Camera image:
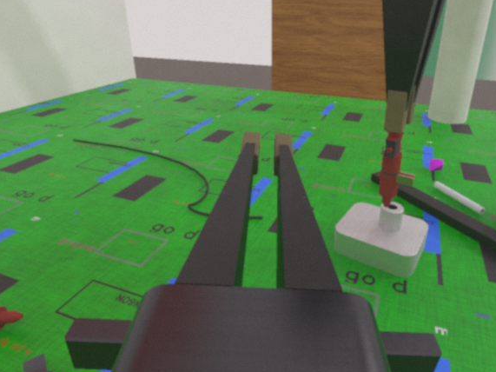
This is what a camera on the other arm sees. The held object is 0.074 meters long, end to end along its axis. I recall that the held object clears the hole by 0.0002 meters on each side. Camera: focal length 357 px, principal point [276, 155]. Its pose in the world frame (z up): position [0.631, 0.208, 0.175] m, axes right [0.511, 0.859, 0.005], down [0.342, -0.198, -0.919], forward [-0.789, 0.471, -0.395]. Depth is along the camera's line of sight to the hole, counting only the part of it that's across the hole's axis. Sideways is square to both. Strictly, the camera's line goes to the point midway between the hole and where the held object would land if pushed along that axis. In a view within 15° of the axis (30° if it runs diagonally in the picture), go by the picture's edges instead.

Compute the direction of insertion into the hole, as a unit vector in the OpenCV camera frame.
[-0.01, 0.92, 0.40]
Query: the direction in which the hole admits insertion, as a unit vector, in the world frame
[0.00, 0.00, -1.00]
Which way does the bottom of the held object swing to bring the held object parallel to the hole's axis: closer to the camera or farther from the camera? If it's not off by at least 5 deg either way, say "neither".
neither
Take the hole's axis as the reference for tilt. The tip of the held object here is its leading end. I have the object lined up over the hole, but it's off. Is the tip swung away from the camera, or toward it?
Away from the camera.
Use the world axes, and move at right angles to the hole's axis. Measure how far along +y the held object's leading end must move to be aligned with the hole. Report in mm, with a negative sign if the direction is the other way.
6.2
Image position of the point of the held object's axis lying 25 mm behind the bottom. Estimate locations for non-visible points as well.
[389, 176]
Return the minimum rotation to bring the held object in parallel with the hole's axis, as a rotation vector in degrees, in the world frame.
[-3, -1, 0]
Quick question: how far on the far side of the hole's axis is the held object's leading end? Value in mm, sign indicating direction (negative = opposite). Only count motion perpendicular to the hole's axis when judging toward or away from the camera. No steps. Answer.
-4.2
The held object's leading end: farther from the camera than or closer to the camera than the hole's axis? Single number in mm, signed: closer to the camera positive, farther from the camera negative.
4.2
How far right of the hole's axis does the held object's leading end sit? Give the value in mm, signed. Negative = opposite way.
-4.6
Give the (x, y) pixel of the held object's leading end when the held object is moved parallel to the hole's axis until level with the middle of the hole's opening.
[385, 208]
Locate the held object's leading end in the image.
[385, 206]
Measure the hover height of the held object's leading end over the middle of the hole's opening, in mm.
2.0
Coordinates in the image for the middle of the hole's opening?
[392, 206]
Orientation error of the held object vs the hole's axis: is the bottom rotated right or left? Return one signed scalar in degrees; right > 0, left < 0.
1
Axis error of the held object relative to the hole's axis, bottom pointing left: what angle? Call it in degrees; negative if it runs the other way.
-1
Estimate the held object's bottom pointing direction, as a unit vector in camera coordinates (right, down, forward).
[0.03, 0.90, 0.44]
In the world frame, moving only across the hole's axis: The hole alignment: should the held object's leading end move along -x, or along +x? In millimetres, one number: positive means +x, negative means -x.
0.9
